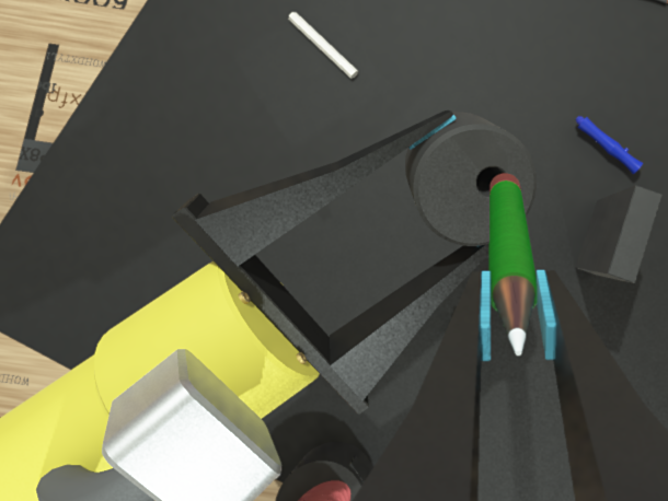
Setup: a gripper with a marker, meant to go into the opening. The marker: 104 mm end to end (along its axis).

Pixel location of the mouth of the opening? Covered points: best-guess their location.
(491, 182)
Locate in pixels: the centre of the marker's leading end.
(505, 187)
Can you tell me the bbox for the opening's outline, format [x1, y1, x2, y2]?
[476, 166, 507, 197]
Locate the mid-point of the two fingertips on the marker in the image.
(513, 285)
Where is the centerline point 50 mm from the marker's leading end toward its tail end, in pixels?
(509, 240)
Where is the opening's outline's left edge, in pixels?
(476, 183)
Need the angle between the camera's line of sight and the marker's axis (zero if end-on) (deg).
18 degrees
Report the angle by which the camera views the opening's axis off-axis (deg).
20 degrees
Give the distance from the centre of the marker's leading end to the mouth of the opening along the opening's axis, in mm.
13.1 mm
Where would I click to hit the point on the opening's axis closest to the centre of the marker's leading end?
(499, 190)
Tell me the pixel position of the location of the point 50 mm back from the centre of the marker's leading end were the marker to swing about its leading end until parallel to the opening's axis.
(548, 228)
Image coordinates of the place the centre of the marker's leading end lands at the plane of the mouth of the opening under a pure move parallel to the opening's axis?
(496, 179)
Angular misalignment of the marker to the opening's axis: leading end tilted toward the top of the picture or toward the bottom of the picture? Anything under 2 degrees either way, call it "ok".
up
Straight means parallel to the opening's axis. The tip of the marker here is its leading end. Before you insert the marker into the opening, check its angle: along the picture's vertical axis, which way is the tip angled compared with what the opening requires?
Up
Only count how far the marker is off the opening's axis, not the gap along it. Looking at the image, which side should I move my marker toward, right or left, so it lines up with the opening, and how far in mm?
Left, 2.1 mm
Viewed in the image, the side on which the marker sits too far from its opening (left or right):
Right
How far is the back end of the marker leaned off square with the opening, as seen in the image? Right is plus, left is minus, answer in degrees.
-14°
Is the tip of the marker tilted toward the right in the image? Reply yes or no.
yes
